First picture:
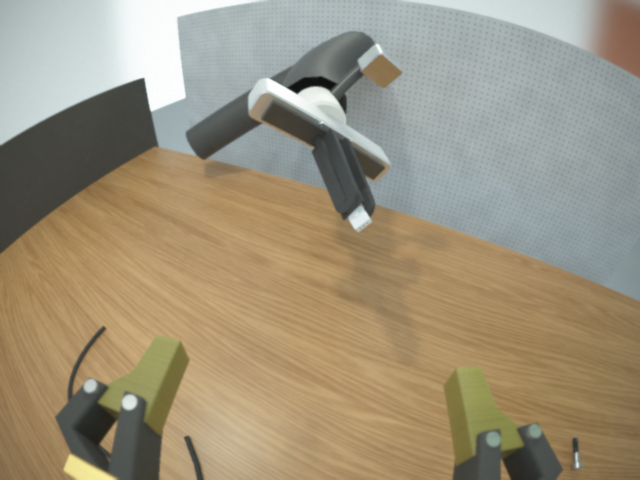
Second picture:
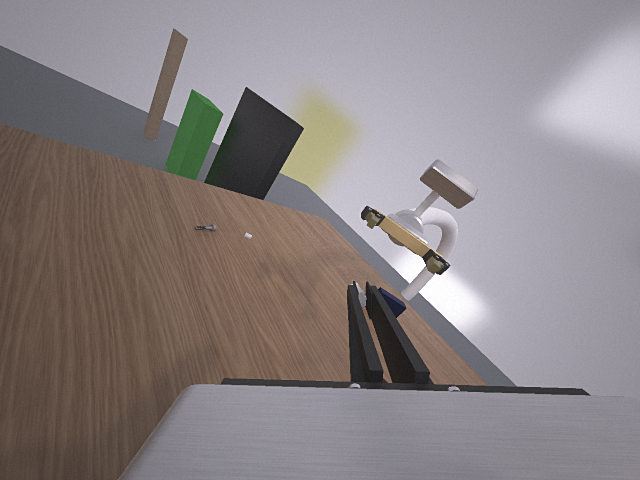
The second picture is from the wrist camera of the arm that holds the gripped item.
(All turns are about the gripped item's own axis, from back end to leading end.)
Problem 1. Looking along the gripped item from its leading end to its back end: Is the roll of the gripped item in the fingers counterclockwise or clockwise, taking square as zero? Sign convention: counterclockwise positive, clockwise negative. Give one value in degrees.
-17
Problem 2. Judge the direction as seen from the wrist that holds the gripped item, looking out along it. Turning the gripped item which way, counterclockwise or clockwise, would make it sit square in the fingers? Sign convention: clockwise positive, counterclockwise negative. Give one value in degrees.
17
